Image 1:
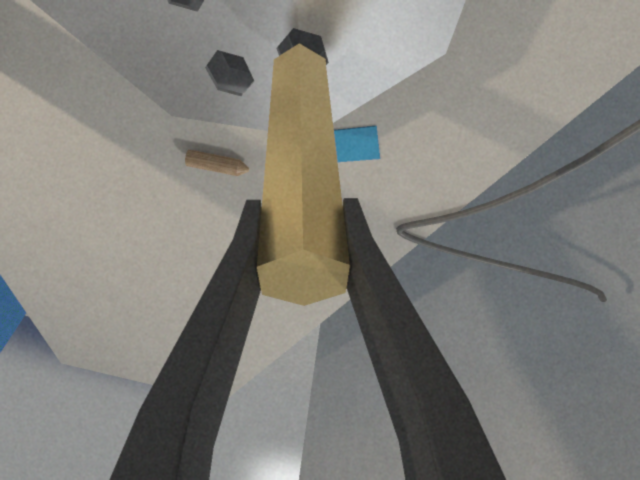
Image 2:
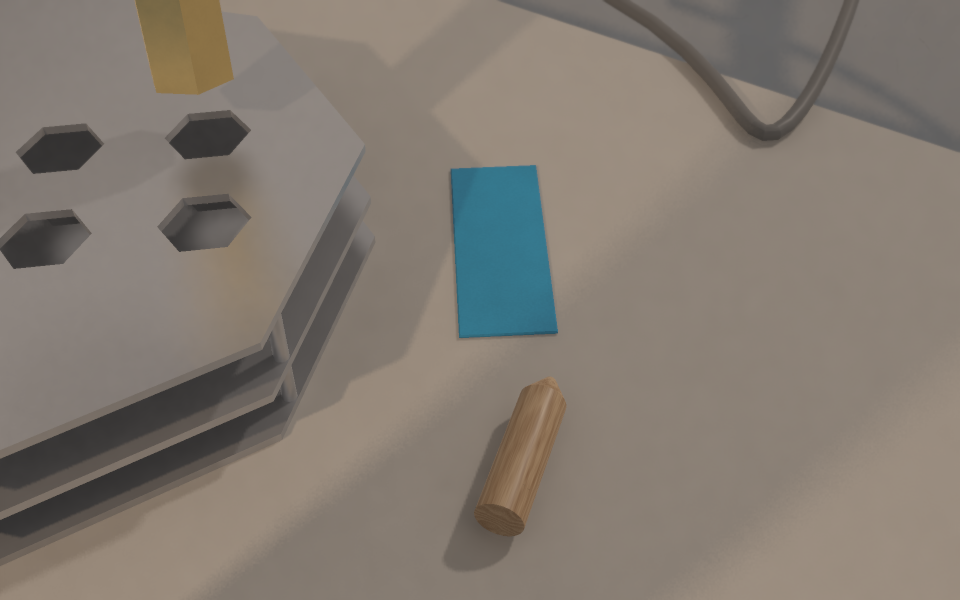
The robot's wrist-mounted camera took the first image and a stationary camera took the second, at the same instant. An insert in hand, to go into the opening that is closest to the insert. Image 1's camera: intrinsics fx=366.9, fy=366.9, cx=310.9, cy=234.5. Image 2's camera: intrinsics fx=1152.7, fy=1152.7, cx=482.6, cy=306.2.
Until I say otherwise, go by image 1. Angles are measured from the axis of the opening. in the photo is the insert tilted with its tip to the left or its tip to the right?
left
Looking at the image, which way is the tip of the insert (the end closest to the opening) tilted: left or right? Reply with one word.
left
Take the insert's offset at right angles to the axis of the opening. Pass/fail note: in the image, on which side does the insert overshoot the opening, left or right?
Right
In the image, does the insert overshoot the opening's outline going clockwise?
Yes.
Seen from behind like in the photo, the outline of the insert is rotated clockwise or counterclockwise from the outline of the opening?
clockwise
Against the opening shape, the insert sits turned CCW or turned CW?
CW
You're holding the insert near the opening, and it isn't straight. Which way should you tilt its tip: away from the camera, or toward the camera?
toward
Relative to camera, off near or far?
Near
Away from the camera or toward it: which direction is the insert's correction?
Away from the camera.
